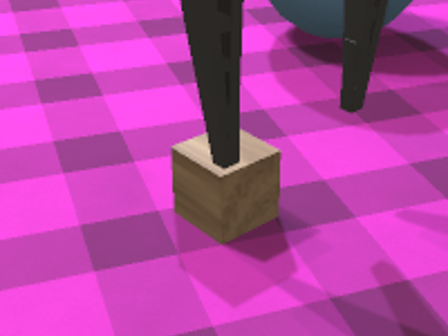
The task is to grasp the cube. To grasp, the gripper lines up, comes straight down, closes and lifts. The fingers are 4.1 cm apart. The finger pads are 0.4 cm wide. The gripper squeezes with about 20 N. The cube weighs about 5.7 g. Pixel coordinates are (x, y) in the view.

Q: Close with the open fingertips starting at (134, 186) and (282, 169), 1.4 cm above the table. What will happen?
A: It's held firmly, and lifts cleanly.
